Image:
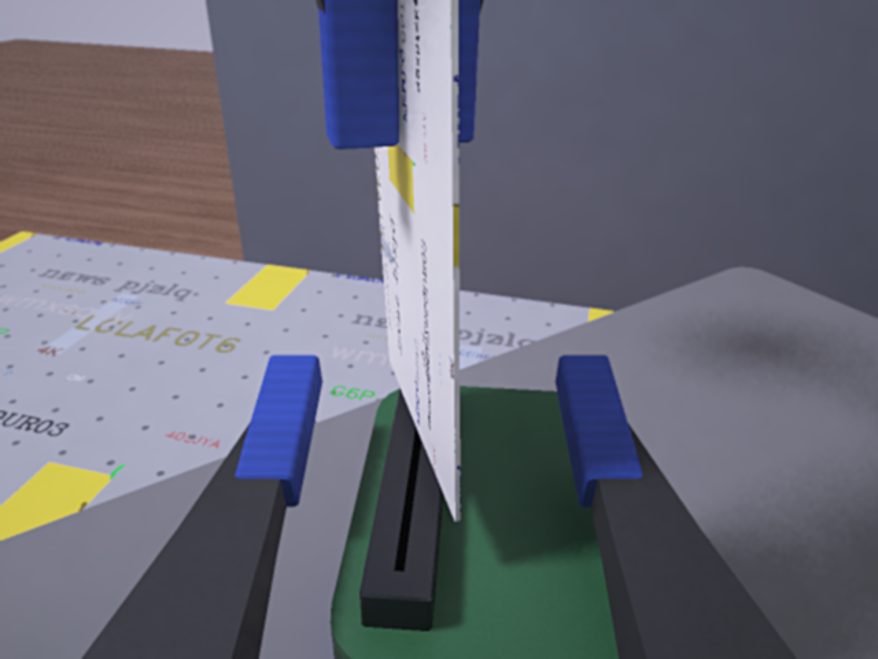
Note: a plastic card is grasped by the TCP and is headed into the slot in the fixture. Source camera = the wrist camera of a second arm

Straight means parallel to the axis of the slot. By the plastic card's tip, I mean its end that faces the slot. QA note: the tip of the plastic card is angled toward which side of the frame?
Right

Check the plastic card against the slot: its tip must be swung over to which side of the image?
Left

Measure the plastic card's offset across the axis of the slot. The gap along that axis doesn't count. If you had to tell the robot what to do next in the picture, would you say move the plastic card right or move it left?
I'd say move it left.

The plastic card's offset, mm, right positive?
0.9 mm

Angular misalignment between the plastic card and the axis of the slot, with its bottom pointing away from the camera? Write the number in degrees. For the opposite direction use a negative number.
-1

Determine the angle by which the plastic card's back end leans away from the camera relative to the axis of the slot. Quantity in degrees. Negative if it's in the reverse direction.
1

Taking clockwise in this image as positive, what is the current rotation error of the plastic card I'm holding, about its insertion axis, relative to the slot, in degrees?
-20°

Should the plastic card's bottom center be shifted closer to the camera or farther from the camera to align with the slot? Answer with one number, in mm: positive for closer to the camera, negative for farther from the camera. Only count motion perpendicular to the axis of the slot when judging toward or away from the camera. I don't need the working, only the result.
5.1
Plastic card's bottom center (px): (419, 428)
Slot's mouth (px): (414, 460)
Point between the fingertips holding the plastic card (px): (400, 139)
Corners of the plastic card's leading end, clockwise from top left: (390, 364), (394, 363), (457, 515), (452, 516)
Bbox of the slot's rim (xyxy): [394, 382, 429, 569]
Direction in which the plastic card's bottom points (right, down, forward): [0.02, 0.86, 0.50]
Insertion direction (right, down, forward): [-0.02, 0.86, 0.52]
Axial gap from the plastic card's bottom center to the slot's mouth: 4.2 mm
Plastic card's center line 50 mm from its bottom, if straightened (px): (420, 197)
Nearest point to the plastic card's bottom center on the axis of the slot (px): (414, 444)
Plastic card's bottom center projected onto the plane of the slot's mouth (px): (419, 443)
